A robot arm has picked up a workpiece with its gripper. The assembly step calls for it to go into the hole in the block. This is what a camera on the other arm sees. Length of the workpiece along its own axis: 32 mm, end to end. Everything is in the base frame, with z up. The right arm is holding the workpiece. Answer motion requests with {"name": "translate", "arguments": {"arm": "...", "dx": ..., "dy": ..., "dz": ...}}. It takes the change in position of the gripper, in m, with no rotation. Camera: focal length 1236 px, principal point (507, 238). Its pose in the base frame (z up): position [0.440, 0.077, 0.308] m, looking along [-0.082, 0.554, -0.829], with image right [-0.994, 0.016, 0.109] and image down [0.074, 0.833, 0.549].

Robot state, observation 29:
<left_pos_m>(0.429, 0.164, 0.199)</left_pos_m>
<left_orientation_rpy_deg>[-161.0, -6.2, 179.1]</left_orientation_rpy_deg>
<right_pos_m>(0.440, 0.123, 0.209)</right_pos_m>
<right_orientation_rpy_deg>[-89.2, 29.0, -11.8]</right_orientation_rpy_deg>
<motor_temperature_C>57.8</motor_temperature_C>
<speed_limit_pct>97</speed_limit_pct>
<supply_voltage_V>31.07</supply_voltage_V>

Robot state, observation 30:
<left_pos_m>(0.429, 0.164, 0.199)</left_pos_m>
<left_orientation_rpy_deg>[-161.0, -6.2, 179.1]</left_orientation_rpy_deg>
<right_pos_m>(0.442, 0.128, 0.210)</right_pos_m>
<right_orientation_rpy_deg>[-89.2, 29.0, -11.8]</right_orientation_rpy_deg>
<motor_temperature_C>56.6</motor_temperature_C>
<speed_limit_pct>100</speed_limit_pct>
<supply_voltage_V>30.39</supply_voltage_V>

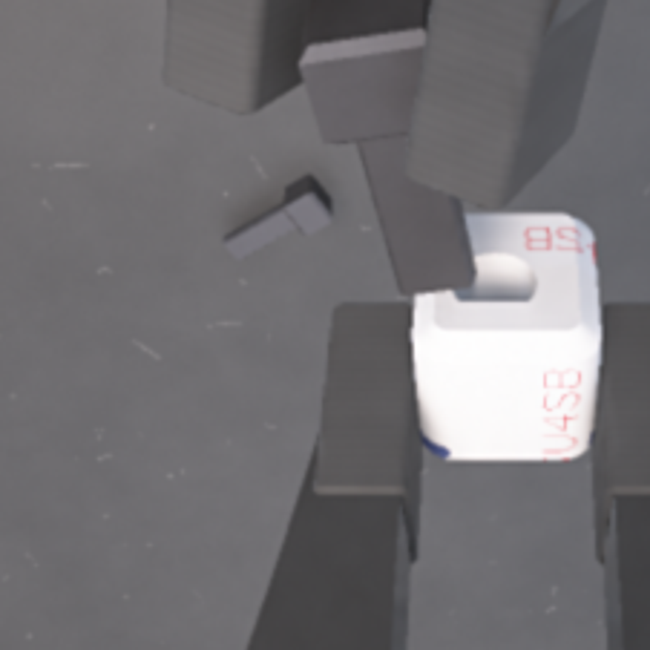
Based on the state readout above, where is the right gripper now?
(0.442, 0.128, 0.210)
